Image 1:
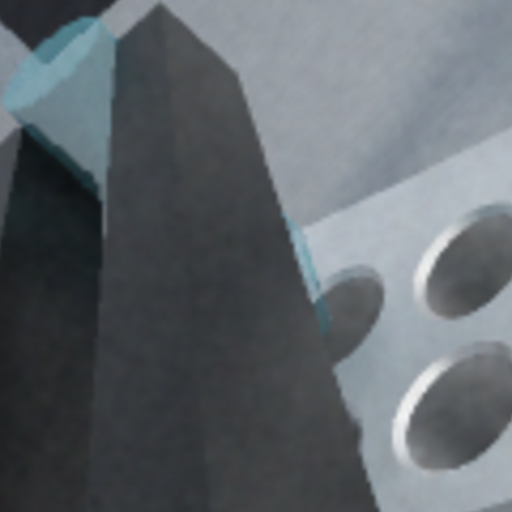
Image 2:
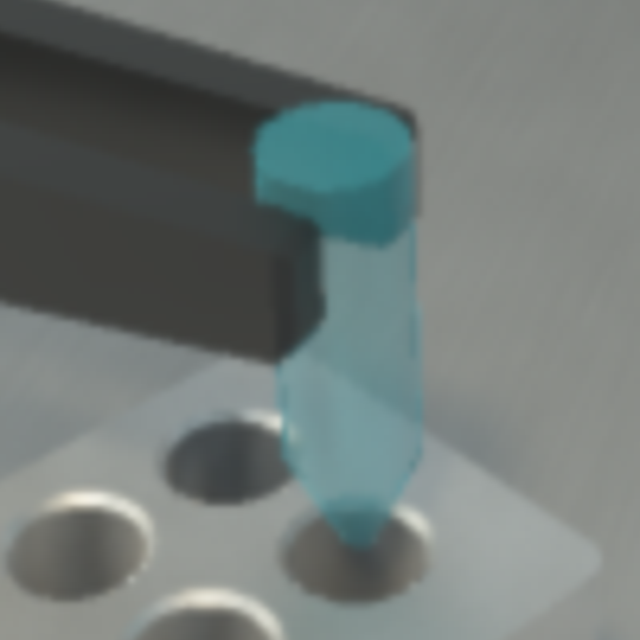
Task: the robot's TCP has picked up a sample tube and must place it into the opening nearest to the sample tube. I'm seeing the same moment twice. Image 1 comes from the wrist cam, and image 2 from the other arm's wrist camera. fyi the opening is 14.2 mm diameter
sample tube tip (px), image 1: [319, 329]
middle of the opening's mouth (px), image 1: [331, 319]
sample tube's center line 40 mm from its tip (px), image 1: [98, 111]
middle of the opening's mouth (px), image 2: [356, 548]
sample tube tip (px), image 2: [359, 535]
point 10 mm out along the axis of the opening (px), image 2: [354, 473]
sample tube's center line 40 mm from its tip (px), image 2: [337, 217]
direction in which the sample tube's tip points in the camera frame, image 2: [0.02, 0.78, 0.63]
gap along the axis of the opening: 0.0002 m
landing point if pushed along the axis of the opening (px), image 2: [359, 536]
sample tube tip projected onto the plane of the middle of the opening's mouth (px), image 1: [320, 330]

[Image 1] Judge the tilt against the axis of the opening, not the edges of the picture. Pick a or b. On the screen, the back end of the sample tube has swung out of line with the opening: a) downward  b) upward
b

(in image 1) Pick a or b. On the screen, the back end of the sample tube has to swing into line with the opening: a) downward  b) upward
a

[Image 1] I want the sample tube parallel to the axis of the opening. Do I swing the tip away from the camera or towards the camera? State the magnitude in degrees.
towards, 1 degree

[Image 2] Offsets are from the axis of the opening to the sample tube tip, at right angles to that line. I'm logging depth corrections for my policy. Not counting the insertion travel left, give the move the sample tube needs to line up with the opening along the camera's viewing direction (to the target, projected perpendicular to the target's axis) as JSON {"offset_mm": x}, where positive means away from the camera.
{"offset_mm": -1.7}

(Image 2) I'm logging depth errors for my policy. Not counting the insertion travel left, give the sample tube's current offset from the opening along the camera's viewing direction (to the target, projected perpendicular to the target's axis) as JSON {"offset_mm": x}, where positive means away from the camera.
{"offset_mm": 1.7}
